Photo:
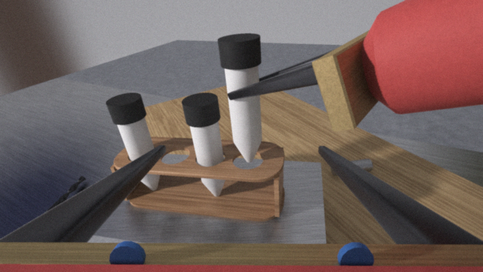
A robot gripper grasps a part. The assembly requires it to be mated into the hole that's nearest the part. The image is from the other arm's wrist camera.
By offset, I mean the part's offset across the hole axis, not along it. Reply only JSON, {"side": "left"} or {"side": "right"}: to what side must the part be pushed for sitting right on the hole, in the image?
{"side": "left"}
